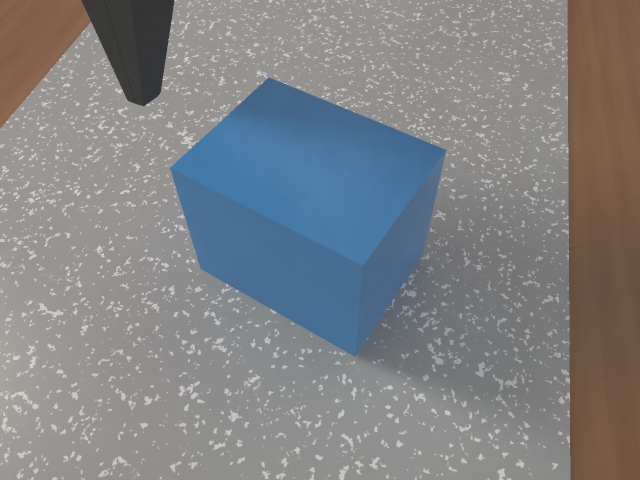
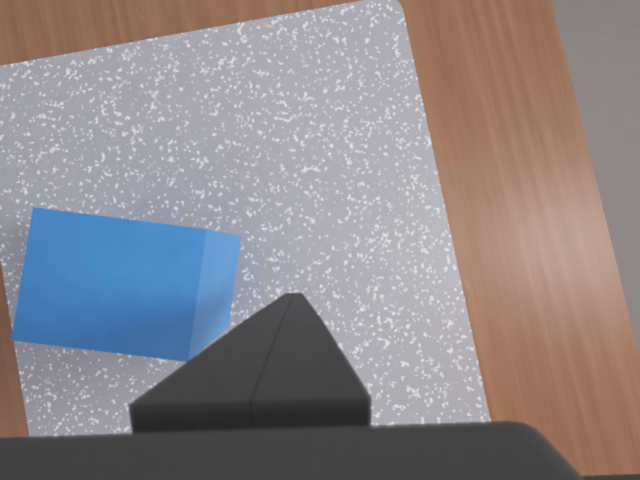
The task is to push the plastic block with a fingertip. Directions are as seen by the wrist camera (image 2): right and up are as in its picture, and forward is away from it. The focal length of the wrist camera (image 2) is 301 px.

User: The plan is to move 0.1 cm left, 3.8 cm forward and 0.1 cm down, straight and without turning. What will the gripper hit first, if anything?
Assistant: Nothing

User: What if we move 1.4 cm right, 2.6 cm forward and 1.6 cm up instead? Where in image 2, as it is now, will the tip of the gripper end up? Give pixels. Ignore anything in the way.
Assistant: (323, 263)

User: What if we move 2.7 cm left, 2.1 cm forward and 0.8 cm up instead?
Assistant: (245, 279)

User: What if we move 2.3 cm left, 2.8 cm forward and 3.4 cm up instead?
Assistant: (256, 231)

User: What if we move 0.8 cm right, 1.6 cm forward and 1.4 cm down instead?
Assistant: (312, 323)
